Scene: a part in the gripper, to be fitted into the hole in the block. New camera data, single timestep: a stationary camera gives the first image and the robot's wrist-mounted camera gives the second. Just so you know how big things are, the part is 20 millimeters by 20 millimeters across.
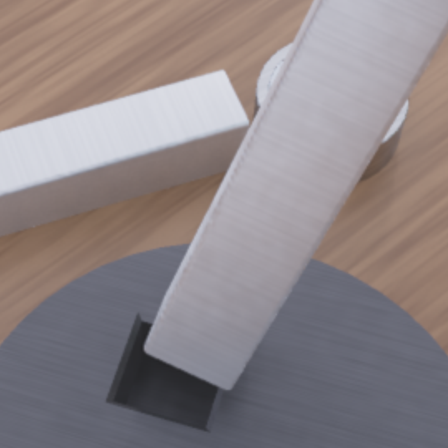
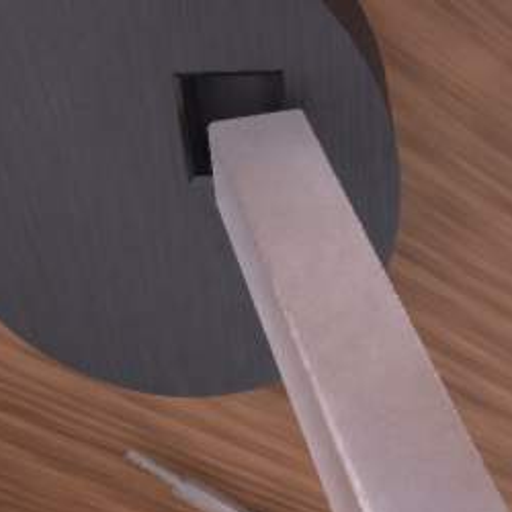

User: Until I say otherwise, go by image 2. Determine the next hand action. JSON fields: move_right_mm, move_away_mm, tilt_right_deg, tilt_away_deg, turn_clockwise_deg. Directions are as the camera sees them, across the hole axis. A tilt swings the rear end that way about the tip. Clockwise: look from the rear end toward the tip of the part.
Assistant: {"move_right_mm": -6.3, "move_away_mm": -1.9, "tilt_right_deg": -21, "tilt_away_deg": -8, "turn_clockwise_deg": -2}

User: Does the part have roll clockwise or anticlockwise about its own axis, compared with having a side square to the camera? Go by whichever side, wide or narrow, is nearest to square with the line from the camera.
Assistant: Clockwise

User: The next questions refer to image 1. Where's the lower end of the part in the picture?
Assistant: (198, 339)

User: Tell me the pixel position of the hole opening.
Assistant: (173, 370)

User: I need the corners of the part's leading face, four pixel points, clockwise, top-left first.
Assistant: (167, 289), (251, 328), (231, 392), (142, 351)

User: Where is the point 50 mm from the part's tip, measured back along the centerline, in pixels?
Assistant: (293, 167)

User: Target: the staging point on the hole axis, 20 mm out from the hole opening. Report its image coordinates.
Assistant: (175, 325)

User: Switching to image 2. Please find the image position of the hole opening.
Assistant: (234, 130)

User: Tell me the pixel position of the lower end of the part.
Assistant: (258, 160)

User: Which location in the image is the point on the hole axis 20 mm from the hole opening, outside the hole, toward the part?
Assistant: (224, 168)

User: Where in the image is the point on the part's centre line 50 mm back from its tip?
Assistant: (332, 327)

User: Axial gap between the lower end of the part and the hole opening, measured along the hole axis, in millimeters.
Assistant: 6.5 mm

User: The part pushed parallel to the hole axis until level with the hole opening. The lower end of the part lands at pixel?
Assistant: (260, 148)

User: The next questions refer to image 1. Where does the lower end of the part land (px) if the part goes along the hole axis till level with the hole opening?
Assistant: (197, 353)

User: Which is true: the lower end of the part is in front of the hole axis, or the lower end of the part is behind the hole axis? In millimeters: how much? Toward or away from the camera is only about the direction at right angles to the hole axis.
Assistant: Behind, 4.3 mm

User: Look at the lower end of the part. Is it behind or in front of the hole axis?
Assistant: Behind
